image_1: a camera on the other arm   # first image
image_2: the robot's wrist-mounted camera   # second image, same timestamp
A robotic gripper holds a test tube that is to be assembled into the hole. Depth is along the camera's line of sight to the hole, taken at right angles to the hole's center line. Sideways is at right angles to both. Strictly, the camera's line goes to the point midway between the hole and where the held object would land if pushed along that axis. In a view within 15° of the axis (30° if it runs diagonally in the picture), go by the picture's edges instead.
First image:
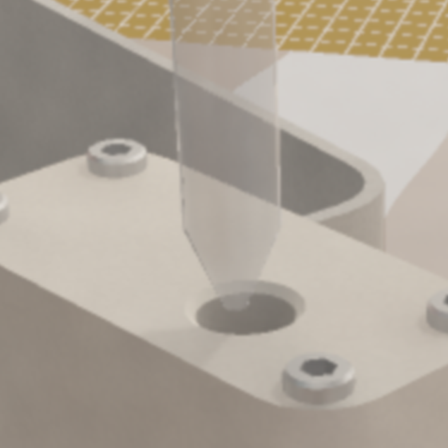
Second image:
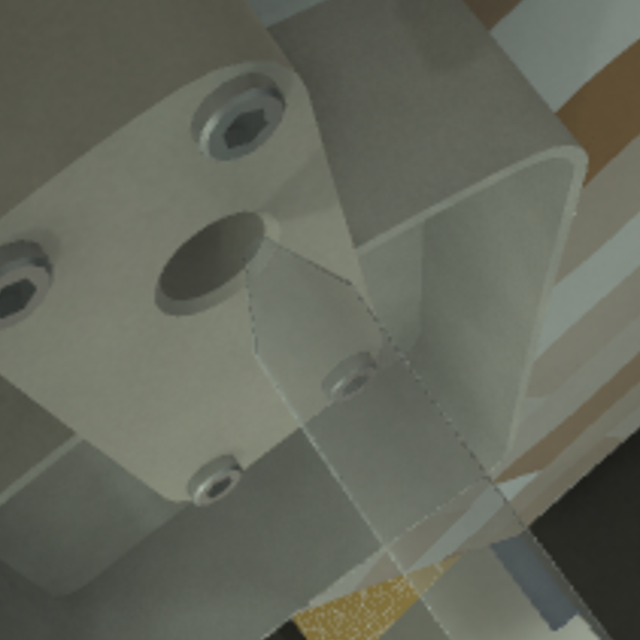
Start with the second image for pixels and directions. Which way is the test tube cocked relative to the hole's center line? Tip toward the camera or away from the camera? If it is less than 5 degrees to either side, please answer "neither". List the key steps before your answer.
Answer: Tip at (256, 247)
30 mm back along its center line: (453, 534)
If it were straight, that would be at (453, 534)
The difference has a component of 0.0 px away from the camera
At about 2.87 px/mm, that's 0.0 / 2.87 = 0.0 mm
Its tail end leans asin(0.0 / 30) = 0° that way
Answer: neither
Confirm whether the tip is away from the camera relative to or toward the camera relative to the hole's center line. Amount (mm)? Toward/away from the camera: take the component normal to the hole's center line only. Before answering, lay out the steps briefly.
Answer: The second image: tip at (256, 247), hole at (217, 264)
The first image: tip at (235, 305), hole at (245, 306)
Let g be the gap along the axis, d the offset away from the second image's camera, and s the offset to the right in the second image
s ≈ 3.4 mm
In the second image it looks 0.7 mm out along the axis: 0.85 g + 0.52 d - 0.01 s = 0.7
In the first image it looks -1.0 mm across the axis (right is positive): -0.68 d - 0.73 s = -1.0
Solving: g = 2.2 mm, d = -2.2 mm
Answer: toward, 2.2 mm
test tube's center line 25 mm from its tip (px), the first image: (224, 59)
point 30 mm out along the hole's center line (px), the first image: (233, 15)
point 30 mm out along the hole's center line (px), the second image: (405, 544)
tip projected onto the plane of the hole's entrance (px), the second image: (244, 229)
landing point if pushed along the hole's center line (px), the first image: (236, 324)
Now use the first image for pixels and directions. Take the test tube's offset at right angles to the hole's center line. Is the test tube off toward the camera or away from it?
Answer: toward
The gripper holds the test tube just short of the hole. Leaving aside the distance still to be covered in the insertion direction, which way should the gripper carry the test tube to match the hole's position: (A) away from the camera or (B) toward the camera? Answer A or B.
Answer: A
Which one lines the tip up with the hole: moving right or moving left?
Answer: right
